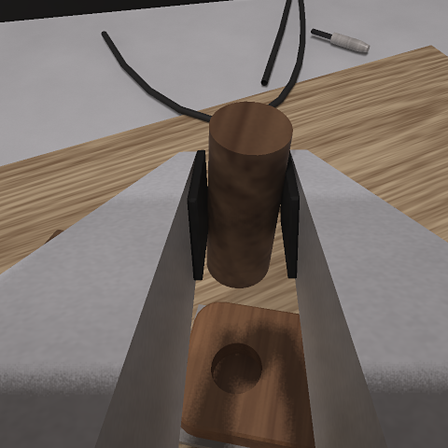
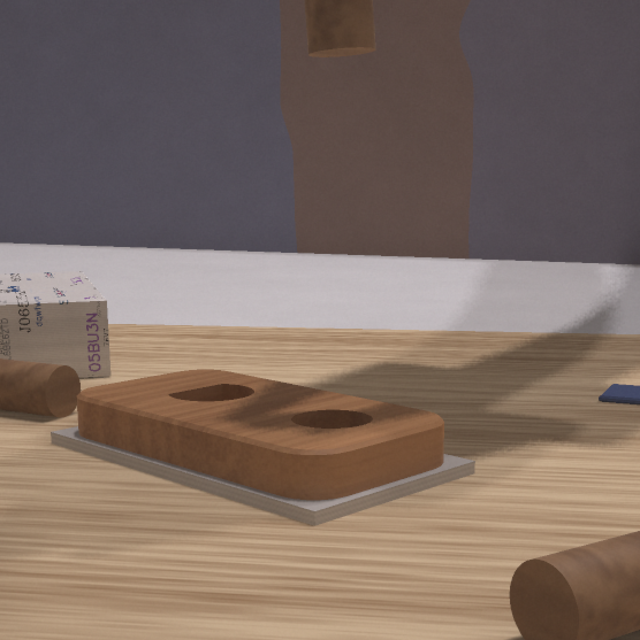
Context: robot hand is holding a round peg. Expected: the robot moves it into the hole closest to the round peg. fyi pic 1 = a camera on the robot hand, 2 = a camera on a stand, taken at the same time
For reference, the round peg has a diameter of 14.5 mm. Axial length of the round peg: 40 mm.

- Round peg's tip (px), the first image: (238, 260)
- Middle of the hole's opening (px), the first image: (236, 367)
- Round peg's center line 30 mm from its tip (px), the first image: (247, 166)
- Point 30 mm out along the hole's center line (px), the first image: (233, 327)
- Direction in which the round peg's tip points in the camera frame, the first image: [-0.08, 0.72, 0.69]
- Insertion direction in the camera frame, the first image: [0.01, 0.71, 0.70]
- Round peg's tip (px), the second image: (342, 52)
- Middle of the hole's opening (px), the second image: (332, 418)
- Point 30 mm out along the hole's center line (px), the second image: (331, 284)
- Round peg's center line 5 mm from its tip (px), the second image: (340, 27)
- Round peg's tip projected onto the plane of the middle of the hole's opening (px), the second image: (342, 410)
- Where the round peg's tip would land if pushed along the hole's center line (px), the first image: (244, 392)

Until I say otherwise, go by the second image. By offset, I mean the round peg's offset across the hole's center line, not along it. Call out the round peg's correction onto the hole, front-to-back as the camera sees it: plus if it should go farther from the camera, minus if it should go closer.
-9 mm

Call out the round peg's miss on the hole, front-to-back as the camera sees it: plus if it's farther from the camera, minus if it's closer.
+9 mm

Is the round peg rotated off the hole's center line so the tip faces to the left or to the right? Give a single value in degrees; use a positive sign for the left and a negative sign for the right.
-4

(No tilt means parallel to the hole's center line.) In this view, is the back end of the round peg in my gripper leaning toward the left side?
Yes
